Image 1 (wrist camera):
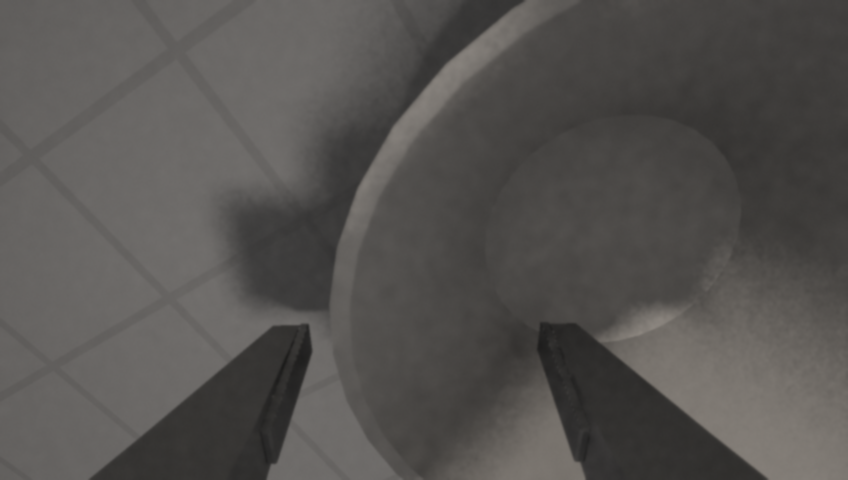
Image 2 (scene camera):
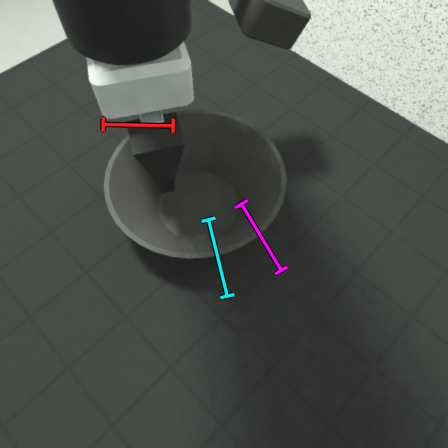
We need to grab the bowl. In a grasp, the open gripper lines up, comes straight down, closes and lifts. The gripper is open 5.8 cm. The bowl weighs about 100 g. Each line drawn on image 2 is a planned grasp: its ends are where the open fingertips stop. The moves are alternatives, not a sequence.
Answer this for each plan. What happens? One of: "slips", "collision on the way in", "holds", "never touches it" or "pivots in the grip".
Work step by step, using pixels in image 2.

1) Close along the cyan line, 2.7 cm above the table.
Open fingertips: [208, 219] and [227, 296]
Way in: clear.
The fingers overlap it by 1.6 cm from their tips.
Width at the pads: 1.5 cm
Once gripped, the pads press on it about 20° from head-on.
Weight: about 100 g
Center of mass: [197, 194], 5.7 cm horizontally from the middle of where it's gripped
That's more twist than the pads can resist.
Answer: pivots in the grip

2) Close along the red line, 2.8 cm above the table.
Open fingertips: [103, 124] and [173, 125]
Way in: a finger hits the bowl at [173, 112].
Answer: collision on the way in
